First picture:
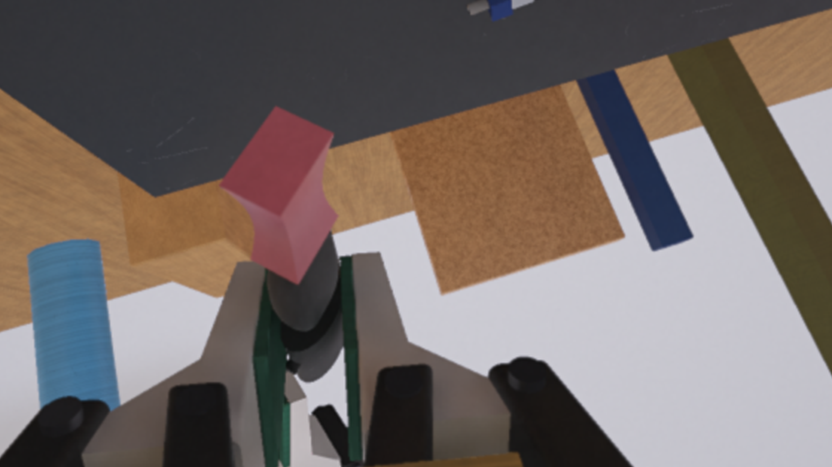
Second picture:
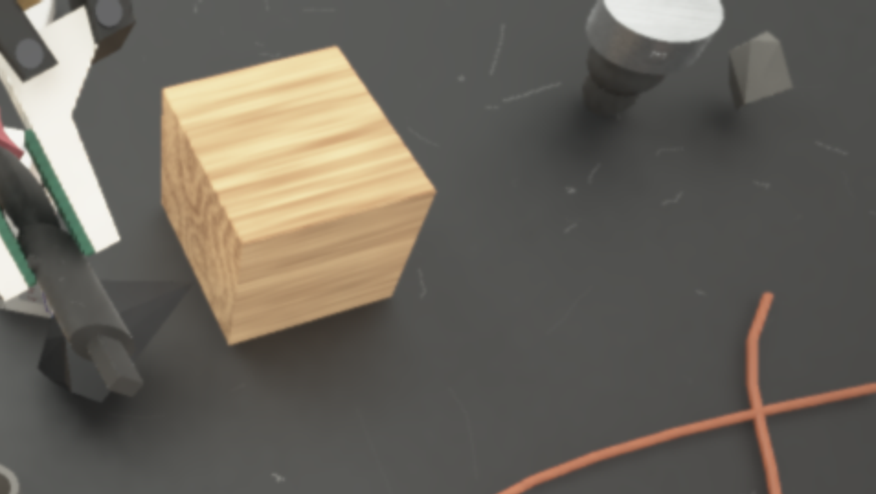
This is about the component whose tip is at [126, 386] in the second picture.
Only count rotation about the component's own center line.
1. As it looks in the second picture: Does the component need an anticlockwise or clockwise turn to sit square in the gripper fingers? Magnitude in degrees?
32° clockwise

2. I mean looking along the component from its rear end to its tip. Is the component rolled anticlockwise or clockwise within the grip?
Clockwise

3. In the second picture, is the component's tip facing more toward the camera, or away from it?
Toward

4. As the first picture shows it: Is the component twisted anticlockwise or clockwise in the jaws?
Clockwise

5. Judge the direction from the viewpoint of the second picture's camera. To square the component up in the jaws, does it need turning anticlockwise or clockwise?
Clockwise

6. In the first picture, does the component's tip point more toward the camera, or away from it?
Away
